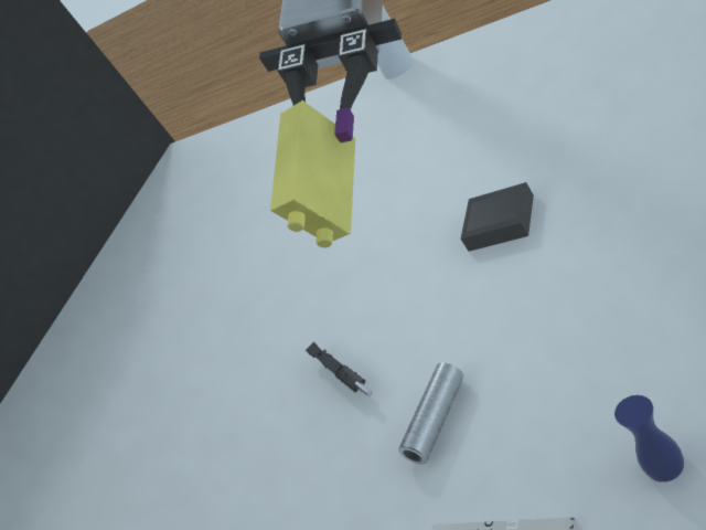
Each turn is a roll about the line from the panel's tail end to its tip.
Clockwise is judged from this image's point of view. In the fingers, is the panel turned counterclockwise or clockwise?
counterclockwise
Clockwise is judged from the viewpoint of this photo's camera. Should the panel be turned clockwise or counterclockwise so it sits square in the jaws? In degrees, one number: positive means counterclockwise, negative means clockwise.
-20.4
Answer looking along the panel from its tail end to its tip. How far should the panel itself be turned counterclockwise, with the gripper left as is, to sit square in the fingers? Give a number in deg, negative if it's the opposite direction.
+20.4
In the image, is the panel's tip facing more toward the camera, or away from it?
toward
